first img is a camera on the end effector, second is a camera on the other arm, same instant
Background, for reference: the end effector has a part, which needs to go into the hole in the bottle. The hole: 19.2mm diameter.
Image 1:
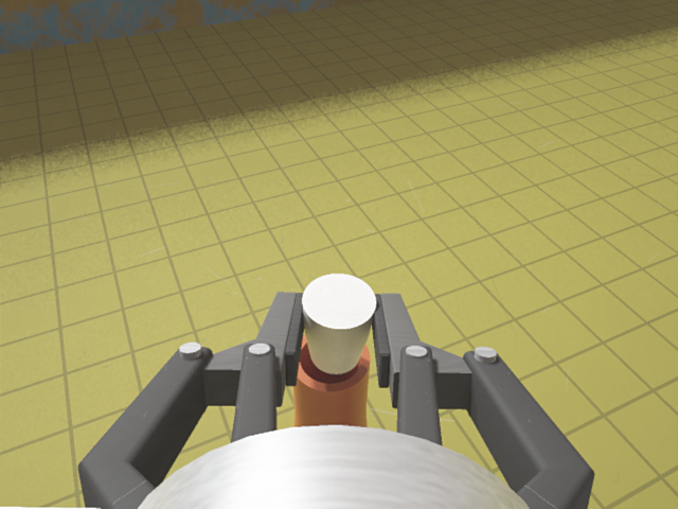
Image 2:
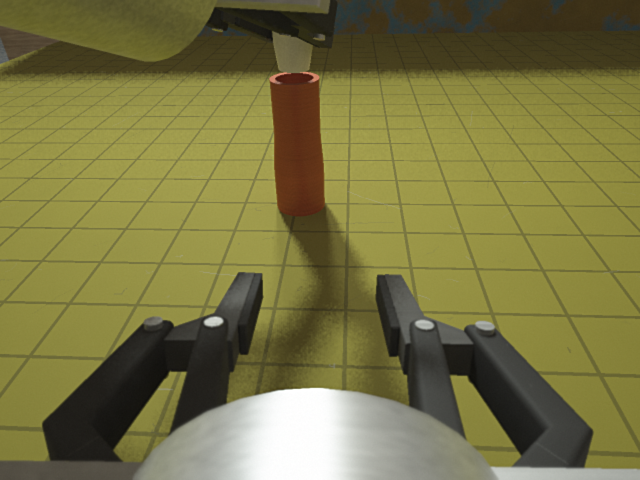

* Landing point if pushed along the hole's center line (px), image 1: (335, 363)
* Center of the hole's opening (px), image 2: (294, 78)
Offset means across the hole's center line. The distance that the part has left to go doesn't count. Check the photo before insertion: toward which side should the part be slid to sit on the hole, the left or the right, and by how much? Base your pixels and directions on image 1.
The left, 1.4 mm
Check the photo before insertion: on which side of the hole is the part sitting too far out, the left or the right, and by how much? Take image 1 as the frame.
The right, 1.4 mm
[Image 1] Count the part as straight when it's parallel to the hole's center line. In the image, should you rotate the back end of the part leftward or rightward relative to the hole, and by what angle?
Leftward, 2°
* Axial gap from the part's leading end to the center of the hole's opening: 5.1 mm
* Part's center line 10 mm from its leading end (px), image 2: (293, 46)
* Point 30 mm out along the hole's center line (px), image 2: (290, 10)
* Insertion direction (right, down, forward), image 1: [-0.01, 0.74, 0.67]
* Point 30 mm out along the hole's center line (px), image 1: (330, 290)
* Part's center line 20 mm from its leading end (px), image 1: (338, 309)
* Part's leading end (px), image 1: (335, 353)
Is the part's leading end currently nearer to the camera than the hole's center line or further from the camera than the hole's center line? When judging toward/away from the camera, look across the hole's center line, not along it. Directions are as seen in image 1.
Nearer
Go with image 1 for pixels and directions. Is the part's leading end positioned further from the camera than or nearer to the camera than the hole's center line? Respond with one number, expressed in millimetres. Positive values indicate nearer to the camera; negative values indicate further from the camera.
2.2
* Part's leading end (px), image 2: (293, 68)
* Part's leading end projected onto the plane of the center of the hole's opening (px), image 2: (294, 79)
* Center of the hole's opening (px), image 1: (330, 357)
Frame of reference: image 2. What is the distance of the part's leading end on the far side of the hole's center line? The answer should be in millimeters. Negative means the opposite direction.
-2.6
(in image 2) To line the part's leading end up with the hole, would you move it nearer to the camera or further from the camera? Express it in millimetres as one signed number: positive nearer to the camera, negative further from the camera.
-2.6
